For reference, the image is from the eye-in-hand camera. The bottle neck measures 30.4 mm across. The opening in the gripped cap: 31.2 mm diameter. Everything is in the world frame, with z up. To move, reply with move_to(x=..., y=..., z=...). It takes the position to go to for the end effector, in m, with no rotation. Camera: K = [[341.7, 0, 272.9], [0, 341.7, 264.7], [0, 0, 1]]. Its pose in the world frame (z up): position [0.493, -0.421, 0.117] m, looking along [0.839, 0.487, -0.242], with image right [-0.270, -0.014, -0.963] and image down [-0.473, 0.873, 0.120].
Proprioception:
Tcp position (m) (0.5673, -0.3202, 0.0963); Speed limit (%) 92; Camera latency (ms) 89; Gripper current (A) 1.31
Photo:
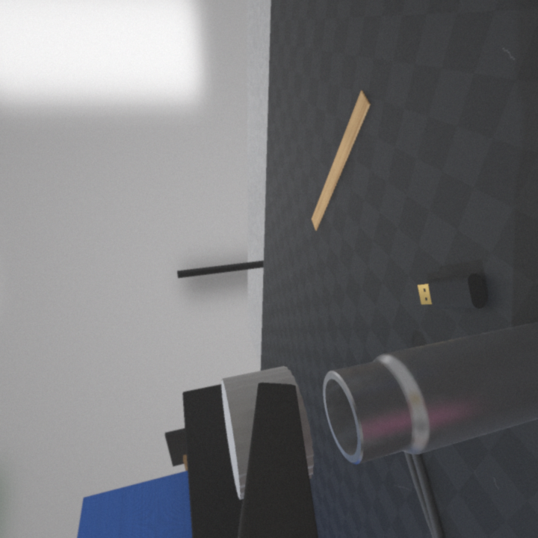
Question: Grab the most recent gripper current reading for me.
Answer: 1.31 A
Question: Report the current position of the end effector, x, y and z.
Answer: (0.5673, -0.3202, 0.0963)
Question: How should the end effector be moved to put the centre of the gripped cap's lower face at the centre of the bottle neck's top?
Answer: move_to(x=0.5660, y=-0.3182, z=0.0799)
